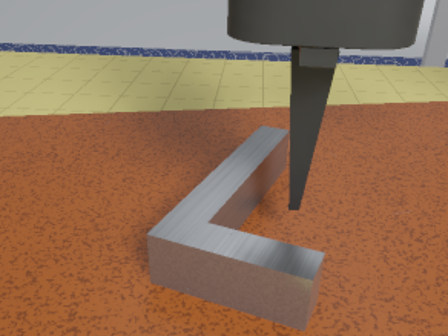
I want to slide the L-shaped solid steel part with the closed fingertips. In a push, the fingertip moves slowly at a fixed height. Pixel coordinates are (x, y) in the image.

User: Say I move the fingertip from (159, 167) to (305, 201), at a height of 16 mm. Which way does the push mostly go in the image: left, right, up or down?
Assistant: right

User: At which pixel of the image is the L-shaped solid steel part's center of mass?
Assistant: (237, 211)

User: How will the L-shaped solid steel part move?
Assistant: It slides, and turns clockwise by about 35° (seen from above).
